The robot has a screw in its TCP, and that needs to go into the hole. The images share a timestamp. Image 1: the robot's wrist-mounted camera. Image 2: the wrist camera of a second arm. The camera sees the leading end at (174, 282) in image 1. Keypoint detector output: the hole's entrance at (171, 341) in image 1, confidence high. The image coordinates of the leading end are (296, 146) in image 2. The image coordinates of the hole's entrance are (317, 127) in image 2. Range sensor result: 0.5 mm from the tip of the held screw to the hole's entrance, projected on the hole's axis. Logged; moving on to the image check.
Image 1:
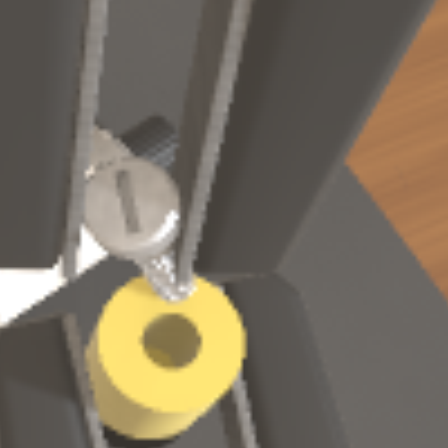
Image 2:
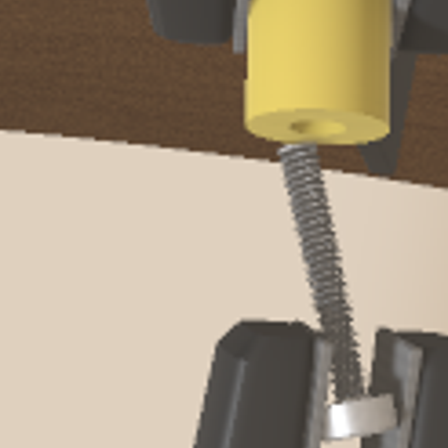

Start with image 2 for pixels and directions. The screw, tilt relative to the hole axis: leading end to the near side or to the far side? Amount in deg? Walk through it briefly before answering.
If it were straight, the screw would be seen about 76° from end-on
It's seen about 81° from end-on
Its back end leans 81 - 76 = 5° to the far side, so its leading end points to the near side
So: Near side, 5 degrees
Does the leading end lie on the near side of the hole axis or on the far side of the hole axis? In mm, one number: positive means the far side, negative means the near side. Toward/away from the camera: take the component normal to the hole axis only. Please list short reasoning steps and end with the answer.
Image 2: leading end at (296, 146), hole at (317, 127)
Image 1: leading end at (174, 282), hole at (171, 341)
Let g be the gap along the axis, d the offset away from image 2's camera, and s the offset to the right in image 2
s ≈ -1.5 mm
In image 2 it looks 1.4 mm out along the axis: 0.97 g + 0.26 d = 1.4
In image 1 it looks -2.1 mm across the axis (right is positive): -0.79 d - 0.61 s = -2.1
Solving: g = 0.4 mm, d = 3.8 mm
So: 3.8
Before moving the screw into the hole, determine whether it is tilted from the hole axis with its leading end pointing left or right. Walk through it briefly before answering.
Leading end at (296, 146)
20 mm back along its center line: (354, 412)
If it were straight, that would be at (290, 416)
The difference has a component of 64.7 px right
At about 13.99 px/mm, that's 64.7 / 13.99 = 4.6 mm
Its back end leans asin(4.6 / 20) = 13° that way, so its leading end points left
So: Left
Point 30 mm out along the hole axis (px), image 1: (243, 239)
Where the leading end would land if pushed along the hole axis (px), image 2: (296, 140)
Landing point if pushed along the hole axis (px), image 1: (173, 284)
